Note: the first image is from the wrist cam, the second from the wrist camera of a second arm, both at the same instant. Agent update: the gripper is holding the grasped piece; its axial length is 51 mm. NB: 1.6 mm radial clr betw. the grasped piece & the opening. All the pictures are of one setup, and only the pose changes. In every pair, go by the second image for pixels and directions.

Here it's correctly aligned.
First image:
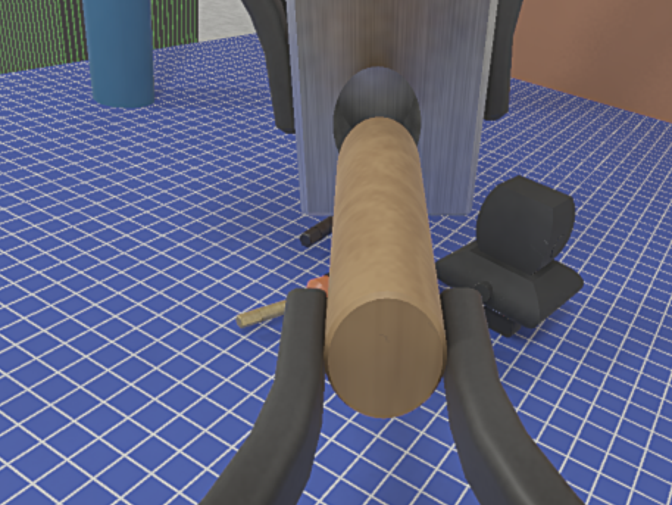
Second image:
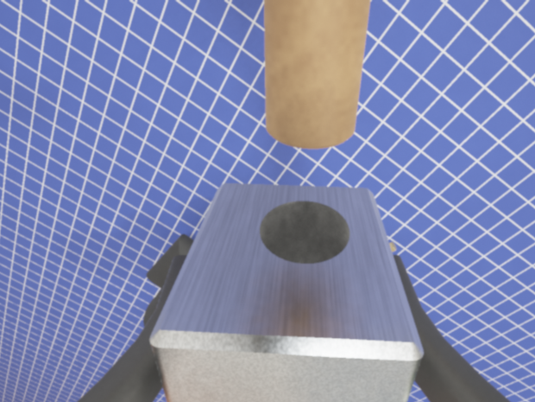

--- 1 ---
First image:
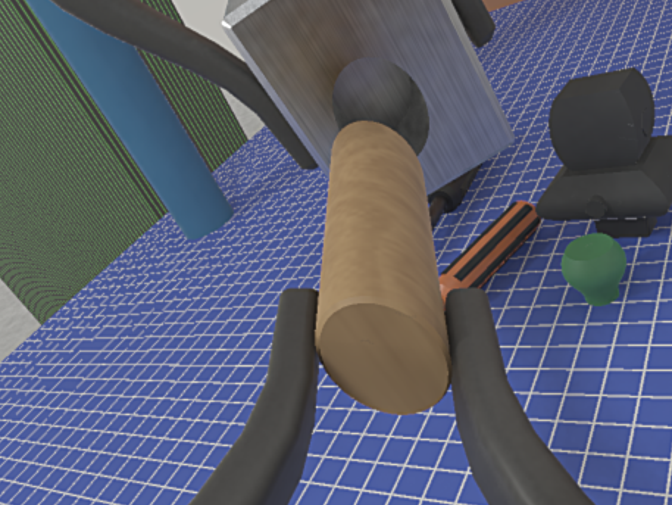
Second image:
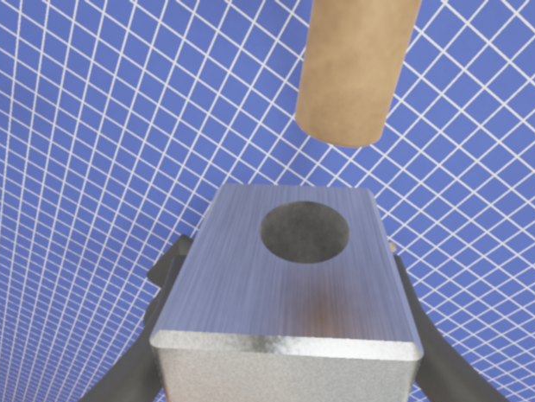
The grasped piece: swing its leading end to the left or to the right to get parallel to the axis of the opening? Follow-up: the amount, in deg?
right, 8 deg

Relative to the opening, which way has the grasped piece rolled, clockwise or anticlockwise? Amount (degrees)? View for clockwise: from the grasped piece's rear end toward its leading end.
clockwise, 1 deg

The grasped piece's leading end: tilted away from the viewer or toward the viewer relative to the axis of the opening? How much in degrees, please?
0 deg
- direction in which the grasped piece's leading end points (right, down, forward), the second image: [-0.15, 0.80, 0.59]

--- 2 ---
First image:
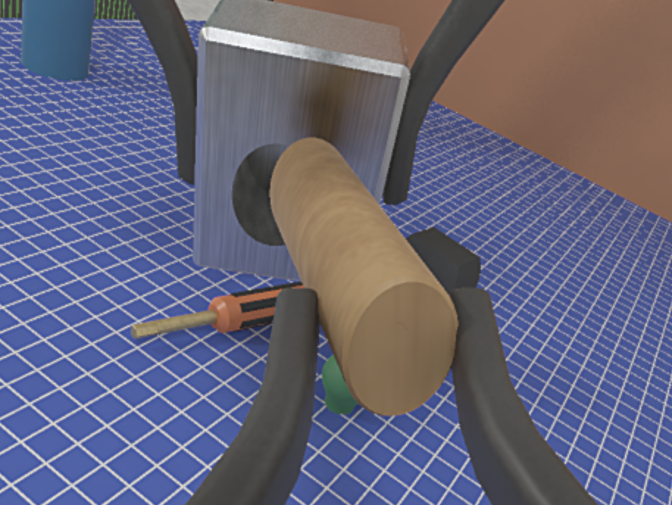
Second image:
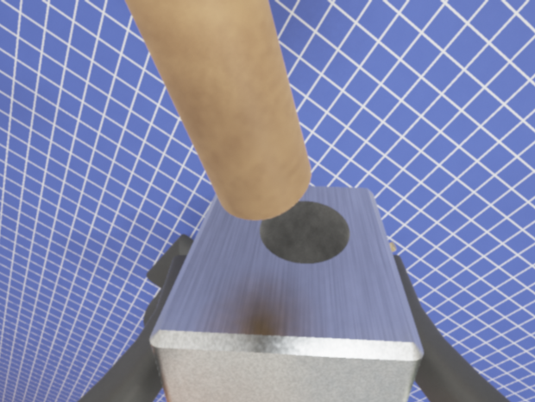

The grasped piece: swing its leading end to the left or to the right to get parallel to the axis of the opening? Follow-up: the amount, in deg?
left, 16 deg

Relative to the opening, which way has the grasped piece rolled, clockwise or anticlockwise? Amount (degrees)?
anticlockwise, 11 deg

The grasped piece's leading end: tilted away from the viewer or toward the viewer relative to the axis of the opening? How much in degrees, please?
away, 8 deg
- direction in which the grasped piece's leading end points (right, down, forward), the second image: [0.27, 0.70, 0.66]
